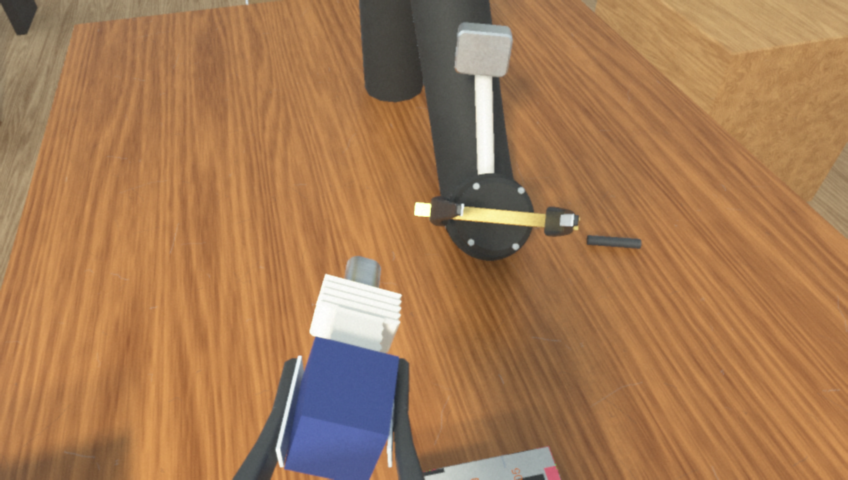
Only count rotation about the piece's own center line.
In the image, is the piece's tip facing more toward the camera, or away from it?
away
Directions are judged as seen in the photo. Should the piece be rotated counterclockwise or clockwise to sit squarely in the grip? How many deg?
counterclockwise, 19°
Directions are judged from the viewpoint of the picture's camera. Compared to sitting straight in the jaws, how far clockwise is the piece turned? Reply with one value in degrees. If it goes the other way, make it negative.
19
